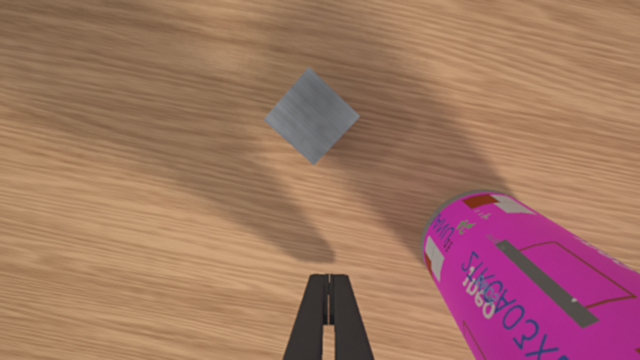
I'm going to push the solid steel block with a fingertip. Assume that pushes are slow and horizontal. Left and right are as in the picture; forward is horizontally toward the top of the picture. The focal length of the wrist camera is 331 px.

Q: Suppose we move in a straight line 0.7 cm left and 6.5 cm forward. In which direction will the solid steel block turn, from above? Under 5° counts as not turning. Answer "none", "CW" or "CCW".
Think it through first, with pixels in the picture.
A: The push goes from (329, 278) to (314, 142).
In the picture, it goes mostly up.
The center of mass is at (312, 116).
The push's line passes through the center of mass.
Pushing up, through the center of mass, slides it with almost no turn.
Answer: none

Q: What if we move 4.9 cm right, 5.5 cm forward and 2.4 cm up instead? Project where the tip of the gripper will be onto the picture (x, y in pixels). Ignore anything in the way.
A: (468, 179)

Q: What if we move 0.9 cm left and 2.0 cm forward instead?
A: (310, 238)
